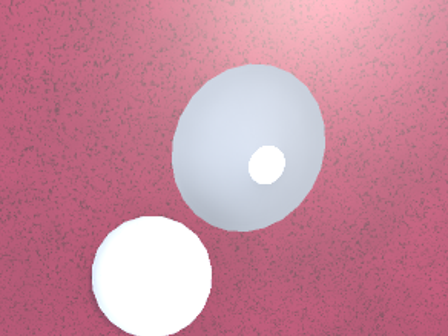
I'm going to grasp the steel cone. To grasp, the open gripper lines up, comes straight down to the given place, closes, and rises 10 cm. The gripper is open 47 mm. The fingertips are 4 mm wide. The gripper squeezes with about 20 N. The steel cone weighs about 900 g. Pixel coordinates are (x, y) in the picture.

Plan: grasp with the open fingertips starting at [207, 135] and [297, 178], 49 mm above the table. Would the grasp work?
No
